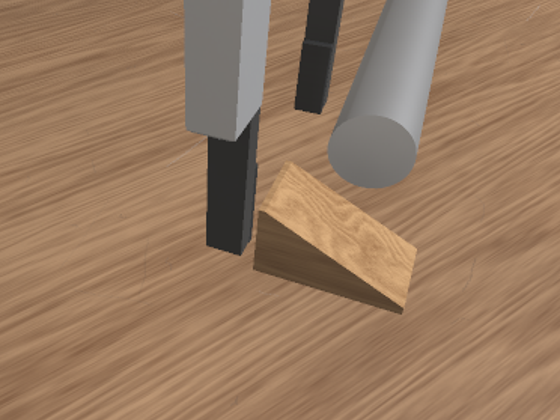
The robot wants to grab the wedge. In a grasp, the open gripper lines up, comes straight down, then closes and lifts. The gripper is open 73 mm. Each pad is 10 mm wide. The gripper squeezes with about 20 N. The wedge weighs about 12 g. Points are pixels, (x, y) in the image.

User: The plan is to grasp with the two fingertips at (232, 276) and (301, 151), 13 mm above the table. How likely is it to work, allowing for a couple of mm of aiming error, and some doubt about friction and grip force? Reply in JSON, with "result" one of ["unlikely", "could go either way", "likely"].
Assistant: {"result": "could go either way"}
